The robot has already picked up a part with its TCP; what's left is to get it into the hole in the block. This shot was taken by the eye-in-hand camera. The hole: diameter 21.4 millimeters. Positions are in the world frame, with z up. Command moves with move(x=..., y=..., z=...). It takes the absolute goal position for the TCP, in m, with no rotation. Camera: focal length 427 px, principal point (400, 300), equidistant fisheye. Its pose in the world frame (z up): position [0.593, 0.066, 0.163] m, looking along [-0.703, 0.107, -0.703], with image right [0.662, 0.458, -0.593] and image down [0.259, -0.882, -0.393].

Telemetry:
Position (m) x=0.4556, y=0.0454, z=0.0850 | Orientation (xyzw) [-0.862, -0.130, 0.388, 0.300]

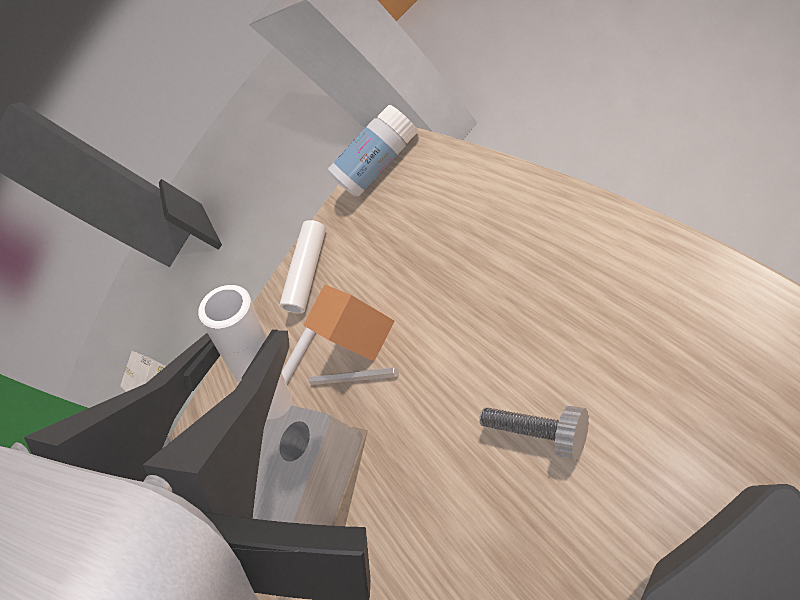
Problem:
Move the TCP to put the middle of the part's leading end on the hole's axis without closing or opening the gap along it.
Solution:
move(x=0.4457, y=0.0310, z=0.0867)

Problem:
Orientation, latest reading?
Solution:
[-0.862, -0.130, 0.388, 0.300]
